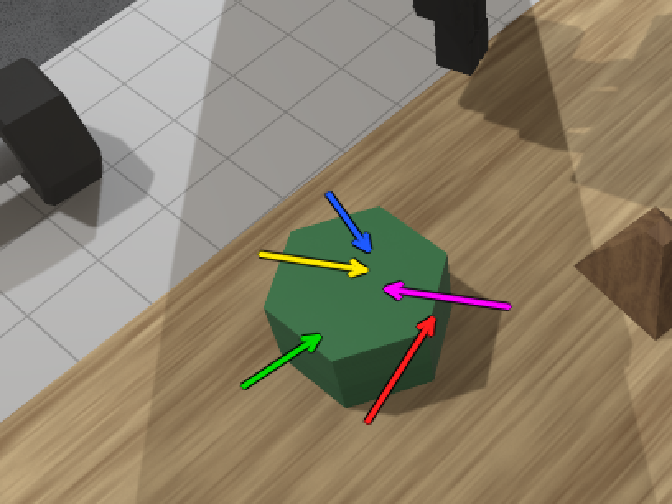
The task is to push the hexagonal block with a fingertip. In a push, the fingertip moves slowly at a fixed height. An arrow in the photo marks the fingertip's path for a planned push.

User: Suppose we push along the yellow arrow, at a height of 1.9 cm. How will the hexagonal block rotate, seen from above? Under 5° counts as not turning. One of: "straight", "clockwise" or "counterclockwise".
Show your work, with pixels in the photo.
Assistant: The push goes from [260, 254] to [364, 269].
In the photo, it goes mostly right.
The center of mass is at [362, 306]. Projected to the push's height, it's at [363, 310].
The push's line passes above the center of mass.
Pushing right, above the center of mass, turns it clockwise.
Answer: clockwise
